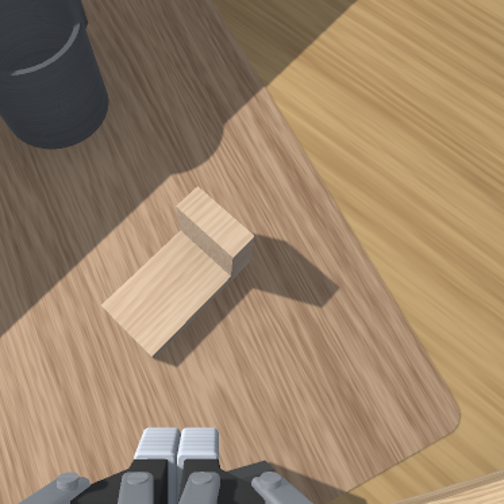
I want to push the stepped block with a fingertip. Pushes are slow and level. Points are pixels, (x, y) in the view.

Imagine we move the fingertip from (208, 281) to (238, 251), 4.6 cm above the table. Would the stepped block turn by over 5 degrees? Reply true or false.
true
